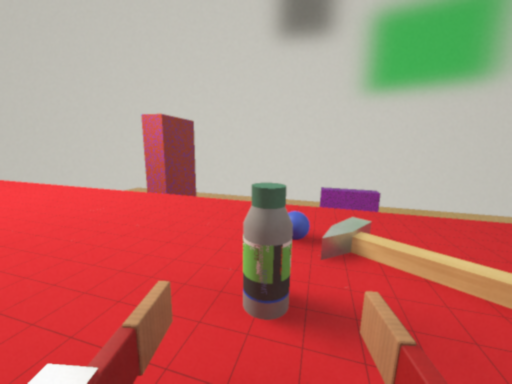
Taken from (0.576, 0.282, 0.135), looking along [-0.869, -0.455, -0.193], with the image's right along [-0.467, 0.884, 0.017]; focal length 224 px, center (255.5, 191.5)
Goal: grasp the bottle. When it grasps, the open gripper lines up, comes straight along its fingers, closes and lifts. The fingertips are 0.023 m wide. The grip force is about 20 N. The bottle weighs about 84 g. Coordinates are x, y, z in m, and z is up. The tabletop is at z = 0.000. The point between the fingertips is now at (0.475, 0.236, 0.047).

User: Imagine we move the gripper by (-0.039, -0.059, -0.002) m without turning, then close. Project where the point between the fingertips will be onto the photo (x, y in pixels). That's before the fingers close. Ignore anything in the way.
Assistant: (221, 256)

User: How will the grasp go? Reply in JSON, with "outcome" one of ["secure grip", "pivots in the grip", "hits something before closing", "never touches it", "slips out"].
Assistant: {"outcome": "hits something before closing"}

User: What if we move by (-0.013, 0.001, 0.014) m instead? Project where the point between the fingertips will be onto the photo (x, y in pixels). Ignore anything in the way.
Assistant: (276, 274)

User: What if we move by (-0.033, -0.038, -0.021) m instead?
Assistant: (238, 289)

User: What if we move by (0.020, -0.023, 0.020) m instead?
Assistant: (208, 282)

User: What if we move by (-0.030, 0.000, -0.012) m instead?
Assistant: (282, 296)

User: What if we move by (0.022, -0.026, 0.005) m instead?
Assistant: (203, 306)

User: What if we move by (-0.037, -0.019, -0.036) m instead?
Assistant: (262, 310)
